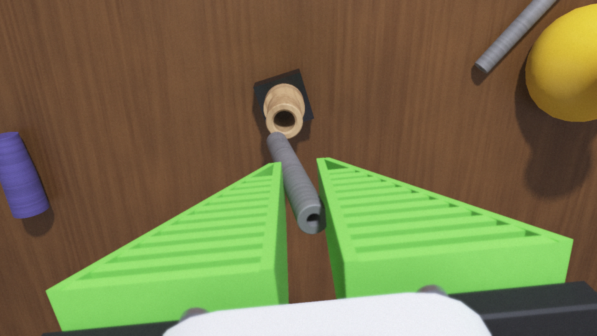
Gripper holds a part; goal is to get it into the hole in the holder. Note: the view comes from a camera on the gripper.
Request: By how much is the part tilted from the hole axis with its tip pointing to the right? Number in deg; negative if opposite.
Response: -9
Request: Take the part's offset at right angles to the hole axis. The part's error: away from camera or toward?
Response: Away from the camera.
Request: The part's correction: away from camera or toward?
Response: Toward the camera.
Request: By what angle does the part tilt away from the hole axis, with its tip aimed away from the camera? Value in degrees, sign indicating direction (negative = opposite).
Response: 2
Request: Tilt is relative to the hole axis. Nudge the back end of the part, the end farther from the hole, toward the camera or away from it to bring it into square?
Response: Away from it
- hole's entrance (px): (284, 122)
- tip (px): (276, 141)
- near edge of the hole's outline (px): (284, 111)
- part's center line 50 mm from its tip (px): (299, 190)
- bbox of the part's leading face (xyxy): [266, 131, 286, 151]
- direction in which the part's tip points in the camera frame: [-0.19, -0.35, 0.92]
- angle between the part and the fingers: 9°
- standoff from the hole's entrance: 9.1 mm
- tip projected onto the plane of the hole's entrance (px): (277, 134)
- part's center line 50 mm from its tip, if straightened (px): (274, 196)
